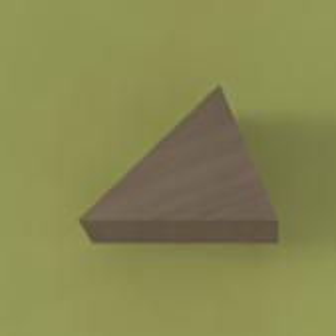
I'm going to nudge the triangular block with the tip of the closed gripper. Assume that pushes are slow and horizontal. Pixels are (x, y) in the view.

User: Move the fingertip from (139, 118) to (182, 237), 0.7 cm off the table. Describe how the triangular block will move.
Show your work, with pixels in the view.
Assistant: In the view, it goes mostly down.
The center of mass is at (195, 187). Projected to the push's height, it's at (197, 196).
The push's line passes left of the center of mass.
Pushing down, left of the center of mass, turns it counterclockwise.
Answer: It slides, and turns counterclockwise by about 50° (seen from above).
